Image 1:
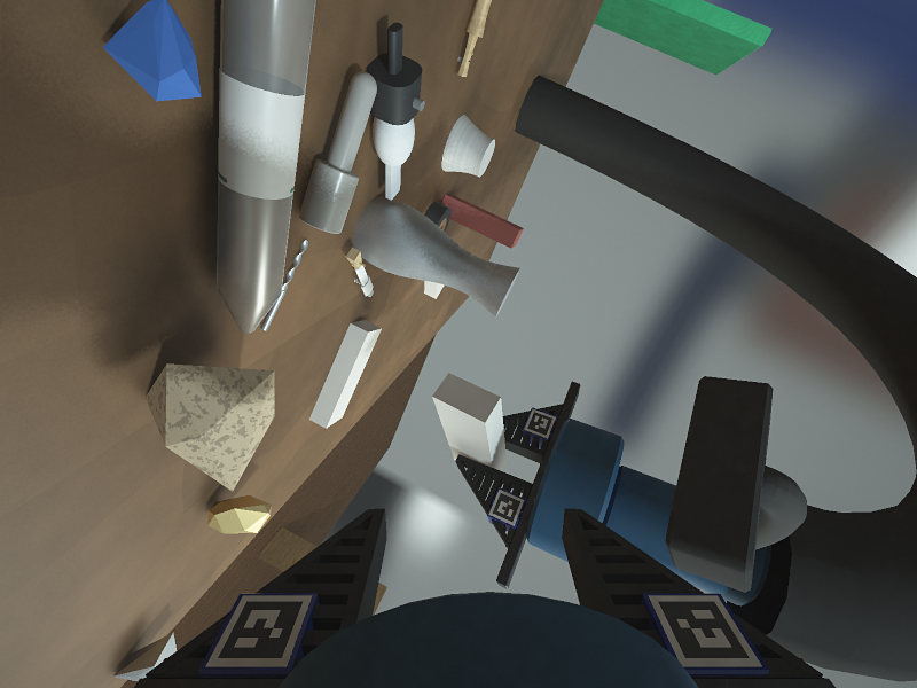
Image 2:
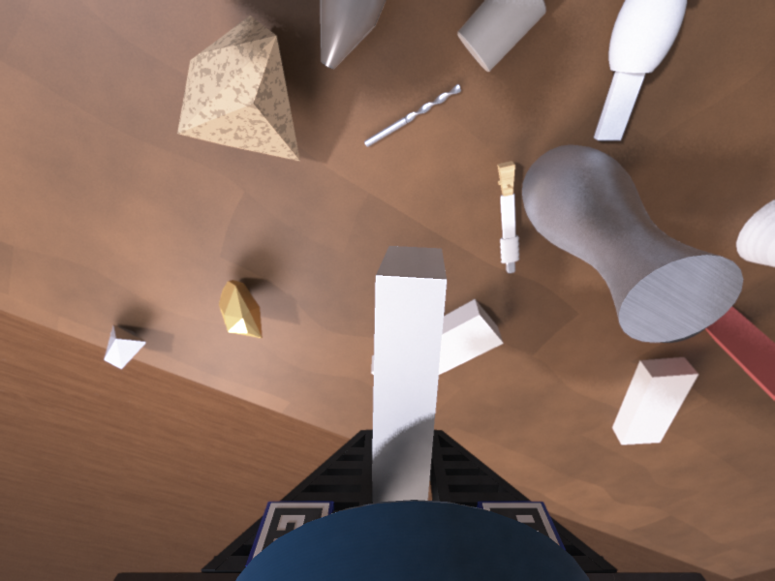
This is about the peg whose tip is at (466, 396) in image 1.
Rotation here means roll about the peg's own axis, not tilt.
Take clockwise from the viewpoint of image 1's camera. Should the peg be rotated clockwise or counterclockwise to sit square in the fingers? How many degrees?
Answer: Counterclockwise, 6 degrees
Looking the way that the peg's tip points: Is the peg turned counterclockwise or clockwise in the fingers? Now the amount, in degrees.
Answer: Counterclockwise, 6 degrees
